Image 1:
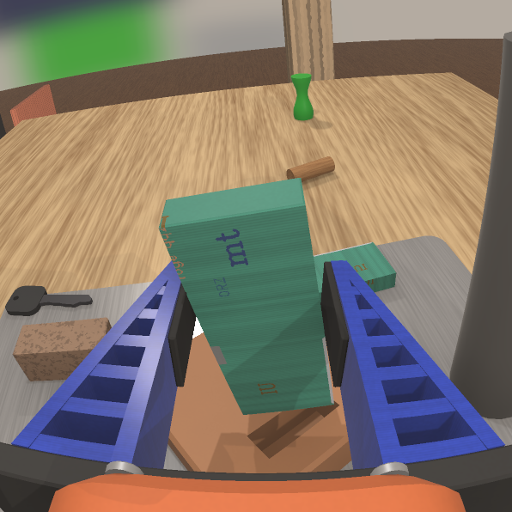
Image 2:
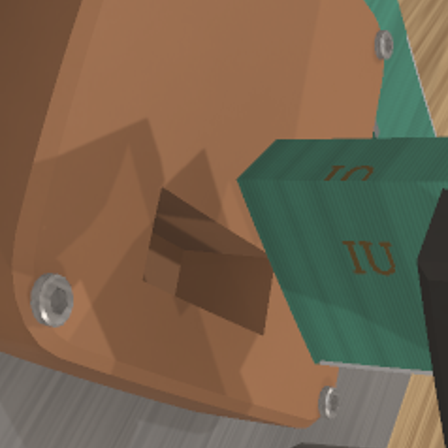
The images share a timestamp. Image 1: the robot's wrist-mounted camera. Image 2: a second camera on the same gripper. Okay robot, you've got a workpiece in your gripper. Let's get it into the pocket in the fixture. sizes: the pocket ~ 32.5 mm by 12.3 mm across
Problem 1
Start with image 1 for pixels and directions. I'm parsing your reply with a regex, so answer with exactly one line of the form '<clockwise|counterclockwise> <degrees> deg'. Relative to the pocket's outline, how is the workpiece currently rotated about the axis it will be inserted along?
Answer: clockwise 38 deg
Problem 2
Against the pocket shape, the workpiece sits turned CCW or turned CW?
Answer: CW
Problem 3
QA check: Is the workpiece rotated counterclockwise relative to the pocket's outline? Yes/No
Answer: No
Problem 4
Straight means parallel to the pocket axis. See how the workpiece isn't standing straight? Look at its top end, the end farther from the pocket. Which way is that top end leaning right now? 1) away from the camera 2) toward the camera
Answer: 2
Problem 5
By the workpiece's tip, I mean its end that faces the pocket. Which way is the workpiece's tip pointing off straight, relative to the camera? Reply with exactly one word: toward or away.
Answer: away
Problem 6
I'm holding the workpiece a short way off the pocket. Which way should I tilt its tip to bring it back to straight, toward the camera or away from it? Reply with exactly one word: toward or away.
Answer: toward
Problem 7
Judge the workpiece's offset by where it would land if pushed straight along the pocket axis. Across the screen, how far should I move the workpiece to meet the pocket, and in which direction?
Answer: 2 mm to the right
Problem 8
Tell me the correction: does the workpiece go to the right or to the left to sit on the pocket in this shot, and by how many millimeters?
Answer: To the right, 2 millimeters
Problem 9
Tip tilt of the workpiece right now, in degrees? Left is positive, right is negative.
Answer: -6°
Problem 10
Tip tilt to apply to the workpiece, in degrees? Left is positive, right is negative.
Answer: +6°
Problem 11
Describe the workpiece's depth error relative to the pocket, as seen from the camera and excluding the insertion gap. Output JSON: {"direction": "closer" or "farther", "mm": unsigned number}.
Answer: {"direction": "farther", "mm": 2}
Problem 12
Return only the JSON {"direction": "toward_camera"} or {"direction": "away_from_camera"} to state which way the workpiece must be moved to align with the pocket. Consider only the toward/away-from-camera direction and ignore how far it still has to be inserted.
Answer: {"direction": "toward_camera"}
